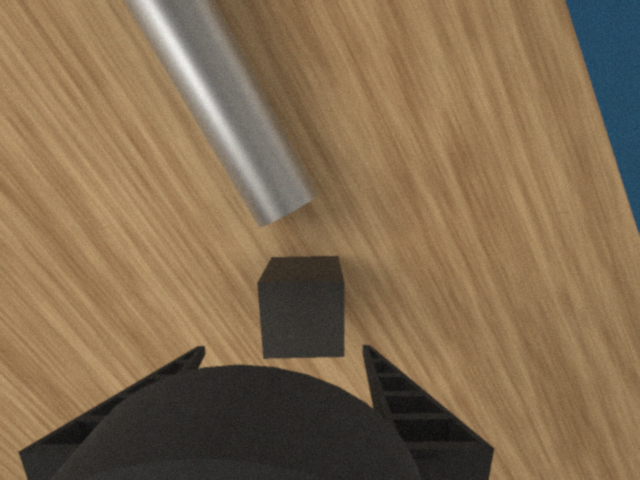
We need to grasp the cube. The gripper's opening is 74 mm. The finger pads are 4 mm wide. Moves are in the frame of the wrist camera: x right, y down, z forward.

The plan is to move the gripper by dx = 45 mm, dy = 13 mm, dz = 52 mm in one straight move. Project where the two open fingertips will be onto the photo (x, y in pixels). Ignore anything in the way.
(306, 338) and (419, 337)

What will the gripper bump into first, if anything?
The cube

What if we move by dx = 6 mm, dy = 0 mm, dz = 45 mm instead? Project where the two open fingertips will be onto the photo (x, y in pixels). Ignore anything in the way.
(244, 321) and (361, 321)

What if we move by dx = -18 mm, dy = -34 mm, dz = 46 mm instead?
(206, 268) and (323, 267)

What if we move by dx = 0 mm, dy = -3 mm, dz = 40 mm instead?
(232, 318) and (352, 318)

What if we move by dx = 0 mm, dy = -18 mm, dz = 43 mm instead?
(233, 294) and (352, 294)

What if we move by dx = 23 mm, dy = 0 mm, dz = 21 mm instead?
(263, 334) and (398, 333)

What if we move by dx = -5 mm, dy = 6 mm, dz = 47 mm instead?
(227, 331) and (343, 330)

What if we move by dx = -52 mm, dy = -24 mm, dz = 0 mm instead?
(95, 298) and (252, 297)

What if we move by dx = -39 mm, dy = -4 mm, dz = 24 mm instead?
(153, 326) and (286, 325)
